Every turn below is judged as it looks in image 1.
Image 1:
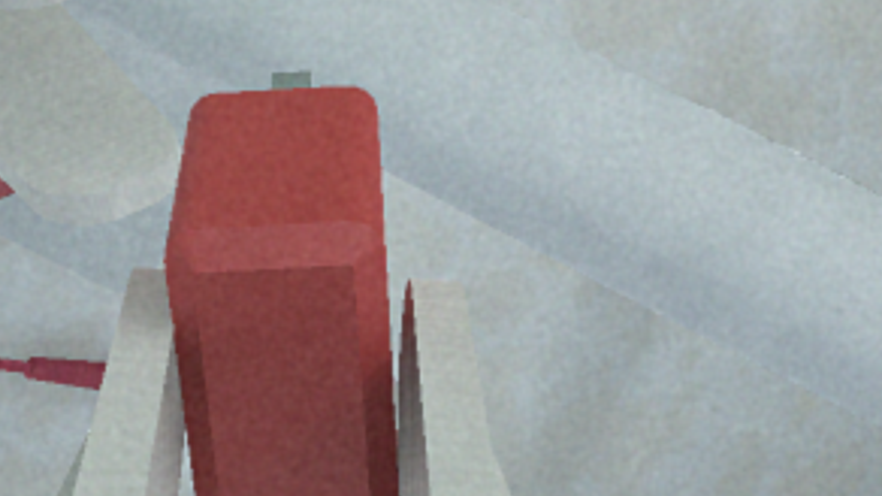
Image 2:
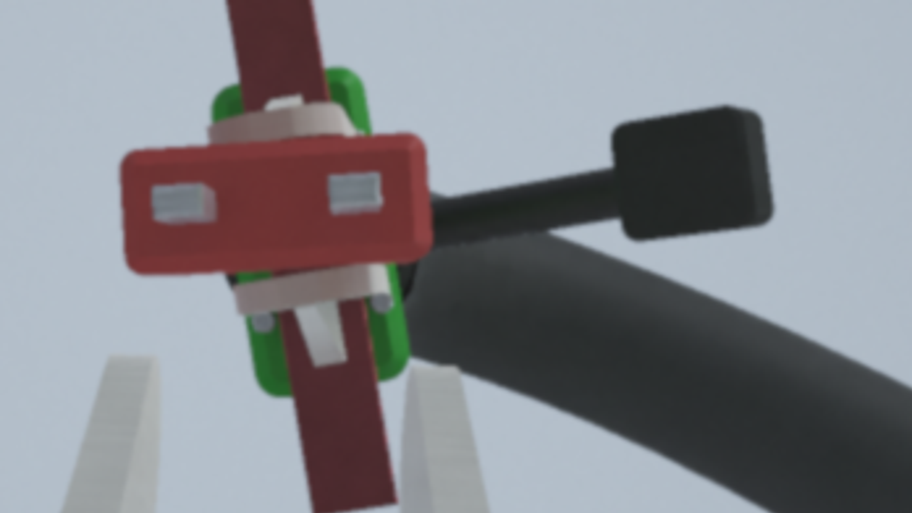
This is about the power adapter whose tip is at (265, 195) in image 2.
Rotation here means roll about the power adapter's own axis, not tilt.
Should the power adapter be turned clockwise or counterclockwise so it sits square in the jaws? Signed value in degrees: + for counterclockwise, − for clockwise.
-6
